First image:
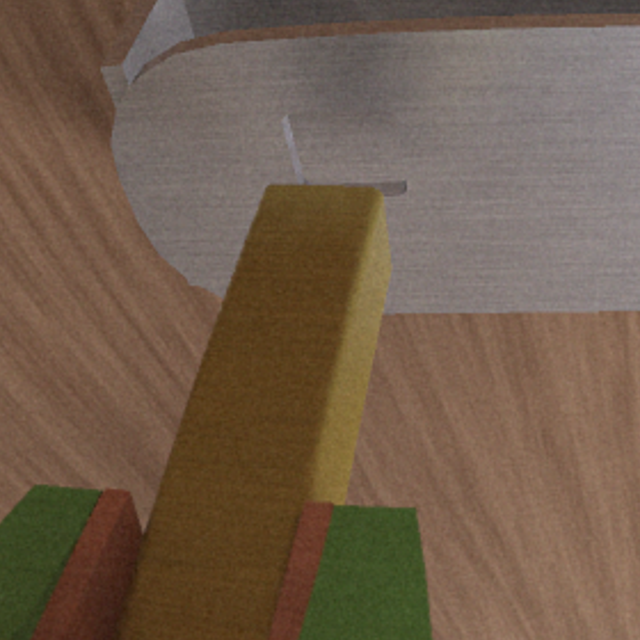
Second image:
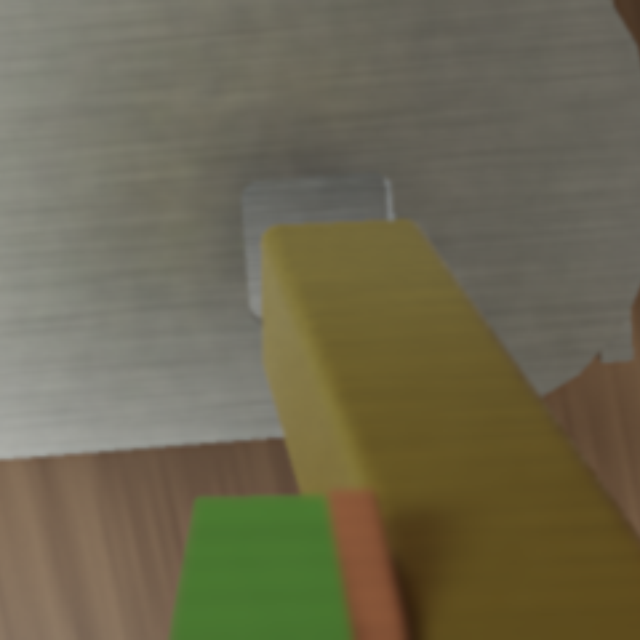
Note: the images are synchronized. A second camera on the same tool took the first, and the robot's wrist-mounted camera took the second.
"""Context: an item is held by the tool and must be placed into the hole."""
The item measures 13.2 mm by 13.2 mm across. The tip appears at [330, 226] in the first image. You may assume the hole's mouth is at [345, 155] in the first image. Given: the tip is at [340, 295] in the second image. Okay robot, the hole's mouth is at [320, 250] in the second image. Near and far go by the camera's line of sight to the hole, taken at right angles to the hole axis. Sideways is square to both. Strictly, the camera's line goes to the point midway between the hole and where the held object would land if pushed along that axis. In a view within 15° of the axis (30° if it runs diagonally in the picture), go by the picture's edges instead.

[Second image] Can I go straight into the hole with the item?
No. Swing the item's tail end 4.4° to the near side, pivoting on its tip. Turn it 2.8° counterclockwise, as seen from its tail end. Then slide it straight in.
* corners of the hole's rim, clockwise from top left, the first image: [279, 114], [394, 109], [409, 195], [302, 198]
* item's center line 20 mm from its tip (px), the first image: [291, 365]
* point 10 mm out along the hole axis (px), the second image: [336, 286]
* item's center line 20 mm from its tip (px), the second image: [397, 415]
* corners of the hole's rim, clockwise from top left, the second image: [240, 182], [389, 170], [399, 316], [251, 328]
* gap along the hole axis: 12 mm
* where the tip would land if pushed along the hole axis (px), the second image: [320, 251]
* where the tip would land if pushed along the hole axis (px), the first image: [345, 155]
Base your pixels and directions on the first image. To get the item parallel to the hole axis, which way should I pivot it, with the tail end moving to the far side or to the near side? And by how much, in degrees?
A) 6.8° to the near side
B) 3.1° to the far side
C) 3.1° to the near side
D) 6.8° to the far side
B
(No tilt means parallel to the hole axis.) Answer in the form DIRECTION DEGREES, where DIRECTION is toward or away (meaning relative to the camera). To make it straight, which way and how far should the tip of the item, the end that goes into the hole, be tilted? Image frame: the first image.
toward 3.1
